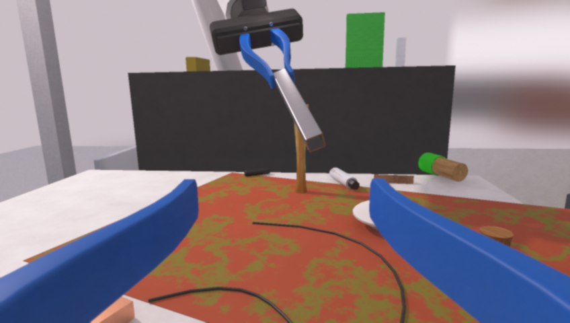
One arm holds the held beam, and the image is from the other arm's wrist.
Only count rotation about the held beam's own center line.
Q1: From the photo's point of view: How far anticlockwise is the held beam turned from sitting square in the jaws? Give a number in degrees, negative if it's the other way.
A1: +12
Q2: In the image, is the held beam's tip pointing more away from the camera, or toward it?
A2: Toward
